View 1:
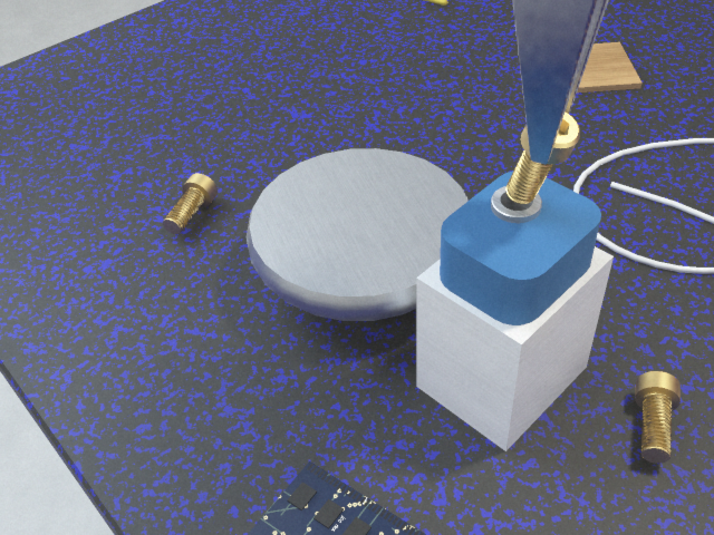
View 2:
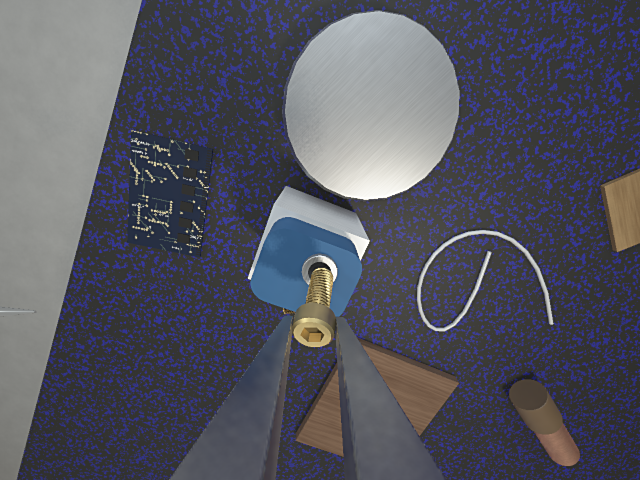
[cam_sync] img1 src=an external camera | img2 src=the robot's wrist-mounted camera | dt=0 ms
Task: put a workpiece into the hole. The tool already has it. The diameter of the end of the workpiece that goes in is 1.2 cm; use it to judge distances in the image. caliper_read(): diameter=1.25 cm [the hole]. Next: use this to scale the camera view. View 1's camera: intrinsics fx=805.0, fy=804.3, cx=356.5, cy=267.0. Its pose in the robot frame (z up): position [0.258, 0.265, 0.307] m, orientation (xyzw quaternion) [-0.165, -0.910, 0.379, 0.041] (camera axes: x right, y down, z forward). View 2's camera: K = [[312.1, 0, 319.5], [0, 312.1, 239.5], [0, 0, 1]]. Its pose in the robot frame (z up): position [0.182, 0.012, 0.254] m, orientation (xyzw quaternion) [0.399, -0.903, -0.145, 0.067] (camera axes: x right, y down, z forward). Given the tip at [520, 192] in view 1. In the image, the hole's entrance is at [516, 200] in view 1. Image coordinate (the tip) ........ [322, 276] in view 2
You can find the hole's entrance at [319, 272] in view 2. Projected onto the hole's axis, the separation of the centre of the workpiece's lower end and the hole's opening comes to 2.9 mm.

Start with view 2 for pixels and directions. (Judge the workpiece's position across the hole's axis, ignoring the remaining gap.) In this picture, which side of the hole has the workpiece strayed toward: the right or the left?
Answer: It has strayed toward the right.
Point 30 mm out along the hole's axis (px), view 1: [524, 136]

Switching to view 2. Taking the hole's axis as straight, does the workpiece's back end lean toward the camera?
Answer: No

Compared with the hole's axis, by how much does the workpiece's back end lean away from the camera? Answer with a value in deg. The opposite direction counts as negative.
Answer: 16
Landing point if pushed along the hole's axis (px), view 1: [519, 198]

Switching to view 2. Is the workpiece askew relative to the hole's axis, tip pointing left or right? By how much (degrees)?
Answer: Right, 7°

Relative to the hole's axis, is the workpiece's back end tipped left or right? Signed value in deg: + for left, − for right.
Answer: 7
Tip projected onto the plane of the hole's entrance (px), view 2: [322, 273]
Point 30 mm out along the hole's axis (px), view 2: [319, 300]
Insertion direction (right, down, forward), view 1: [0.05, 0.70, 0.71]
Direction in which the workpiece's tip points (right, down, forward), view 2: [0.12, -0.56, 0.82]
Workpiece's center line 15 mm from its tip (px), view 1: [533, 168]

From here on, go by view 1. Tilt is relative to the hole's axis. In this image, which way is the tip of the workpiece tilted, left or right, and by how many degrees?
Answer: Left, 14 degrees

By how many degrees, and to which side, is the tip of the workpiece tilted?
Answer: 14° to the left
